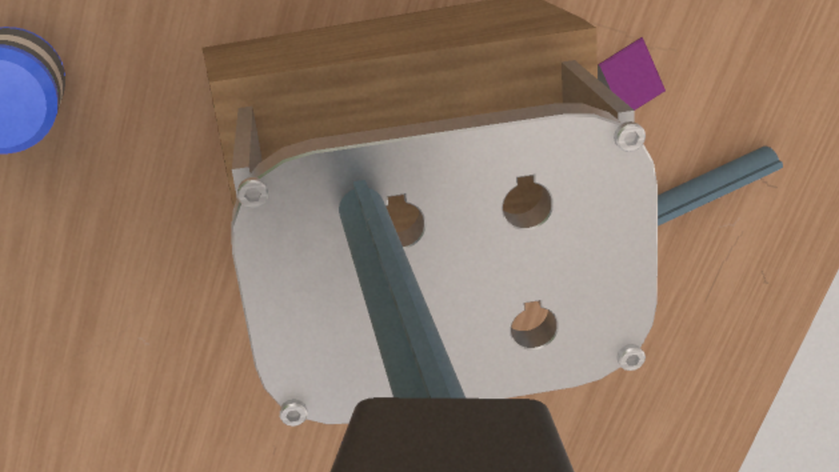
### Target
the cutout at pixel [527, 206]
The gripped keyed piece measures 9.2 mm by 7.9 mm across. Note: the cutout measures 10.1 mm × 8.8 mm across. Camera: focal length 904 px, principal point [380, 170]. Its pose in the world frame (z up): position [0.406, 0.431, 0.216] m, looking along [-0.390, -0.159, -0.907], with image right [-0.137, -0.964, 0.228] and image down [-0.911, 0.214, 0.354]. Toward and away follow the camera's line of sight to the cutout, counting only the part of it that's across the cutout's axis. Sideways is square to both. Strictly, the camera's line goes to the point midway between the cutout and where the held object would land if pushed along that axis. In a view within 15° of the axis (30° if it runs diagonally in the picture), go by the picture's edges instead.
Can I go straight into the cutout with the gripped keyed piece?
Not yet. Swing the gripped keyed piece's rear end 3° left, pivoting on its leading end. Roll it 2° counterclockwise, as seen from its rear end. Shift the gripped keyed piece 26.6 mm right and 12.7 mm away from the camera. Then slide it straight in.
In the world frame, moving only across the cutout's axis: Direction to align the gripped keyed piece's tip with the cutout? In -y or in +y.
-y
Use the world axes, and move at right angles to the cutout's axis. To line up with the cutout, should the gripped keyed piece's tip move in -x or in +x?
-x
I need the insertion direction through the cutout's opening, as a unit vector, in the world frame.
[0.00, -0.12, -0.99]
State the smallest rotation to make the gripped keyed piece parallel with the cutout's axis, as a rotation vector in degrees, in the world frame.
[-3, 0, 0]
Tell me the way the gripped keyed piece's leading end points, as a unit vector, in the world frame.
[0.00, -0.07, -1.00]
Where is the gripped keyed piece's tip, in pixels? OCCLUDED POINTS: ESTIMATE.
[361, 207]
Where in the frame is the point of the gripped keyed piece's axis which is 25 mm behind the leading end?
[385, 276]
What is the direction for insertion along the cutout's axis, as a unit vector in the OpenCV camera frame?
[-0.11, -0.37, 0.92]
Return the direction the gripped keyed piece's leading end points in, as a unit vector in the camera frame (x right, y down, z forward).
[-0.16, -0.36, 0.92]
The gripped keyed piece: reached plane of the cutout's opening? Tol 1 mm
yes
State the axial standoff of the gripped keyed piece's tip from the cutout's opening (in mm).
0.3 mm
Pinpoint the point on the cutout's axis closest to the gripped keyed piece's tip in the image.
[528, 207]
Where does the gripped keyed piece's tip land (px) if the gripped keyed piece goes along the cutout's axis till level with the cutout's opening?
[361, 206]
